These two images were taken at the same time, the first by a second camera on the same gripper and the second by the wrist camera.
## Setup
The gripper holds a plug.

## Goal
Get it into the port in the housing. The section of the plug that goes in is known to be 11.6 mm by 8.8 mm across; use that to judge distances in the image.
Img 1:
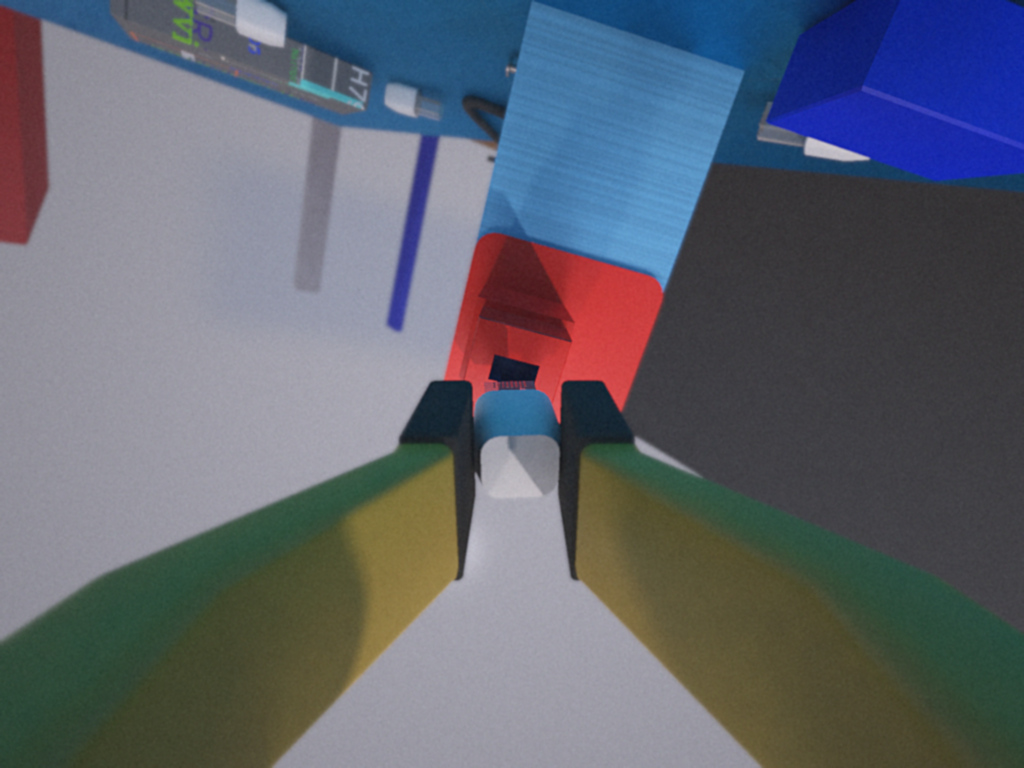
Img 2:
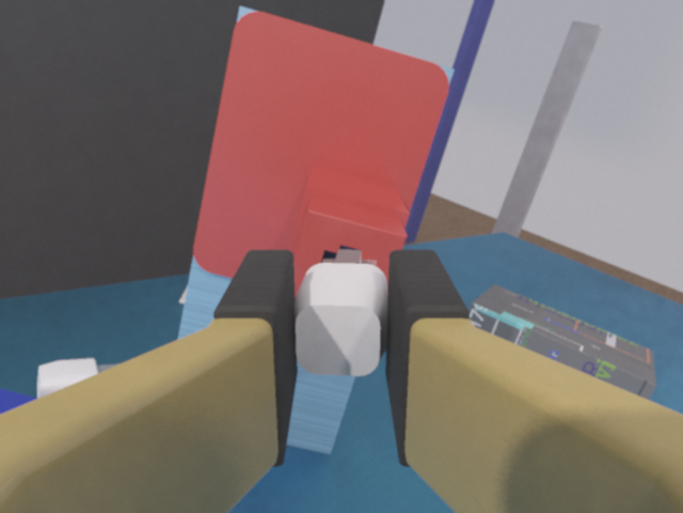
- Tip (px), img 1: [509, 394]
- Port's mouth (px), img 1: [513, 372]
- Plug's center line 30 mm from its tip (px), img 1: [518, 457]
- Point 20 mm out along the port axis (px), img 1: [513, 400]
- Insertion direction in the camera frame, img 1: [0.00, -0.32, 0.95]
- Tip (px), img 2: [349, 273]
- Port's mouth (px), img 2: [344, 269]
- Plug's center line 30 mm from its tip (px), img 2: [339, 332]
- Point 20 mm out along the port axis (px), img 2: [345, 303]
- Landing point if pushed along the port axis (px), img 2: [349, 259]
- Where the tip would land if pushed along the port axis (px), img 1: [509, 381]
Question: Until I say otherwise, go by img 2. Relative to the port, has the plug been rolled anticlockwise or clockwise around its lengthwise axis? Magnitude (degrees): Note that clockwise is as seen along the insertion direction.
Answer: Anticlockwise, 15°
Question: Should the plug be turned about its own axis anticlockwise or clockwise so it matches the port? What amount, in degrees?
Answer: Clockwise, 15°
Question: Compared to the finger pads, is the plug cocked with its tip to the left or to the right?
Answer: Right
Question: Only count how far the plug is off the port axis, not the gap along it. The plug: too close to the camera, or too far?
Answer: Too close
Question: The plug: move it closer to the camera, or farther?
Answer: Farther
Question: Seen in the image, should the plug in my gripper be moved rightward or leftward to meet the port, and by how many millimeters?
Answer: Leftward, 1.1 mm
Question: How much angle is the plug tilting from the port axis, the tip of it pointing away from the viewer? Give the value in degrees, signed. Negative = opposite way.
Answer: +2
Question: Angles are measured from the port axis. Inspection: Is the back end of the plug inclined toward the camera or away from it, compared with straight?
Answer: The back end is inclined 2° toward the camera.
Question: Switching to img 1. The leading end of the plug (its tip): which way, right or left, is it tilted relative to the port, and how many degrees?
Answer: Left, 4°
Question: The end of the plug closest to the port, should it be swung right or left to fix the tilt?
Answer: It should be swung right.
